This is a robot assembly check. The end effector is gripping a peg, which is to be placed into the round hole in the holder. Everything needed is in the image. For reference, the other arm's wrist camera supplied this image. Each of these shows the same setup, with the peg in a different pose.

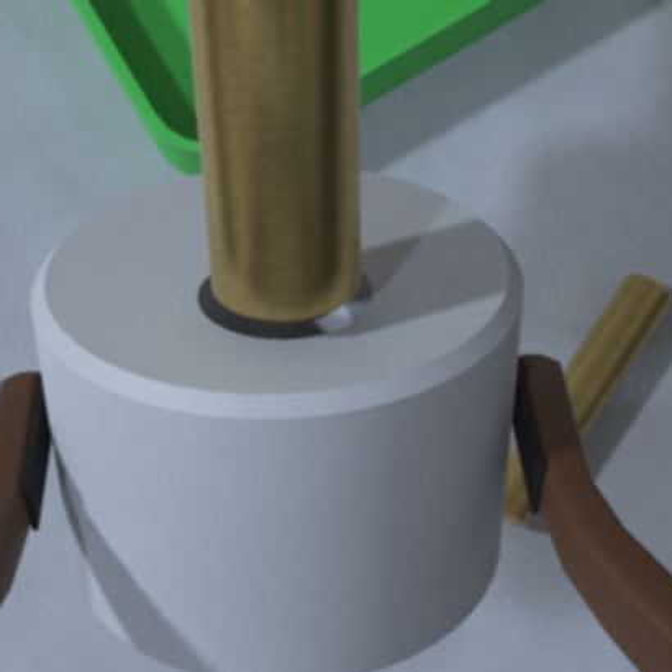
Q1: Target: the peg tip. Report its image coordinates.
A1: (286, 291)
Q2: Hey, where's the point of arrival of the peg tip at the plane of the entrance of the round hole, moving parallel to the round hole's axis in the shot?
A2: (287, 311)
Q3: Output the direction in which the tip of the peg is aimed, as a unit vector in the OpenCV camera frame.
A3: [0.05, 0.80, 0.60]

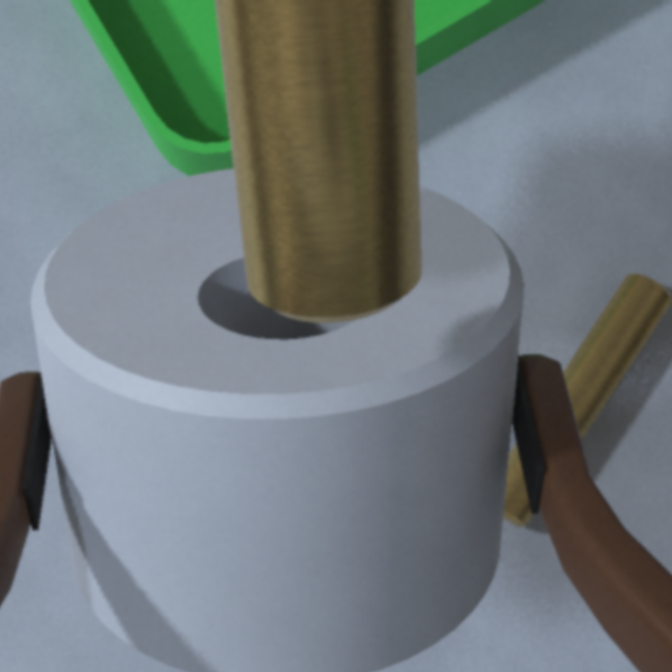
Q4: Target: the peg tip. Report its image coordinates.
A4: (334, 285)
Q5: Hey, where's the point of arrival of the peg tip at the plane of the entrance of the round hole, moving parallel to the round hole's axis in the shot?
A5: (335, 405)
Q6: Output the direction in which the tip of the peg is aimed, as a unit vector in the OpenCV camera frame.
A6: [0.09, 0.82, 0.57]

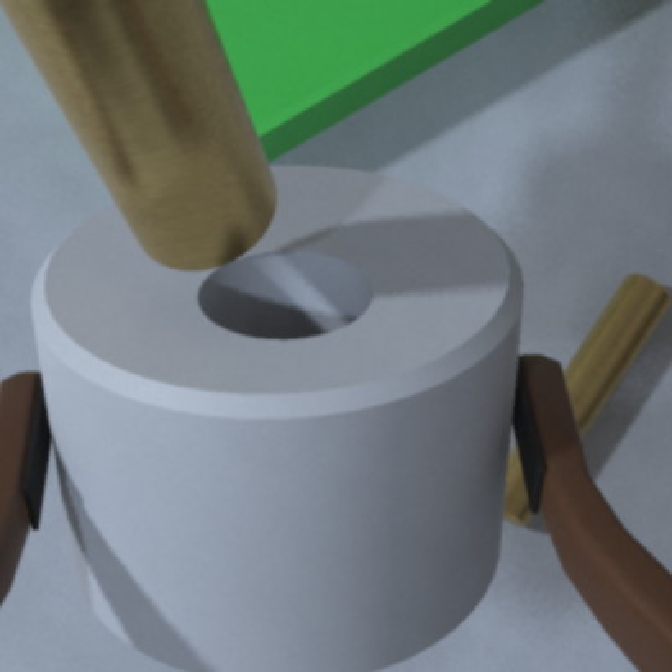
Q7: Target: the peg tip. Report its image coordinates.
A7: (206, 212)
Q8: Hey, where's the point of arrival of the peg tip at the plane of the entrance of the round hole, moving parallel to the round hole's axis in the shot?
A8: (212, 293)
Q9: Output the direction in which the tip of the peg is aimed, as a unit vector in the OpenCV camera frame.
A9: [0.23, 0.40, 0.89]
